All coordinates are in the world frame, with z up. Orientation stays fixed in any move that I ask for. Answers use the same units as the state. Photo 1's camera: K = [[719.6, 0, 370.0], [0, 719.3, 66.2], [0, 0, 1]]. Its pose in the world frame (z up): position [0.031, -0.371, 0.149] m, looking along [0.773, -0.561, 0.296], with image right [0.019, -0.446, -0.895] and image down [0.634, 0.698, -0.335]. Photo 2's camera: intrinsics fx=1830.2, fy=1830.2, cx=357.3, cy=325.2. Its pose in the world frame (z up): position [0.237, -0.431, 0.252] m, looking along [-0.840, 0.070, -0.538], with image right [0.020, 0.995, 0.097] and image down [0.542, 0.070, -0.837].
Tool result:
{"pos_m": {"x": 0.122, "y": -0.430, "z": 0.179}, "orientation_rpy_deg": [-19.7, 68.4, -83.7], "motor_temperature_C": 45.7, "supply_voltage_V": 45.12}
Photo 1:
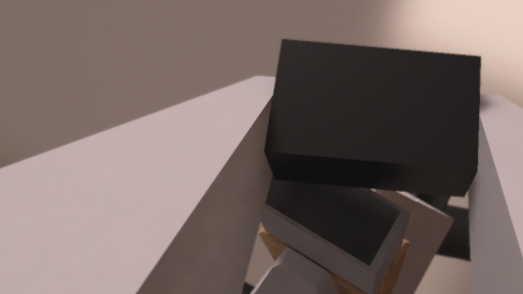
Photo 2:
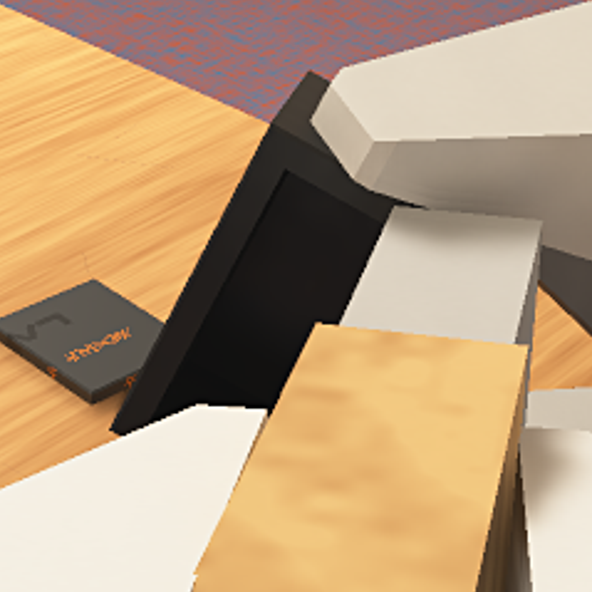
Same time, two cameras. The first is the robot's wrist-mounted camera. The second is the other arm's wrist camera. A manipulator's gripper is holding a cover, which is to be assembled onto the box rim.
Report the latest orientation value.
[-19.7, 68.4, -83.7]
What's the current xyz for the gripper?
{"x": 0.122, "y": -0.430, "z": 0.179}
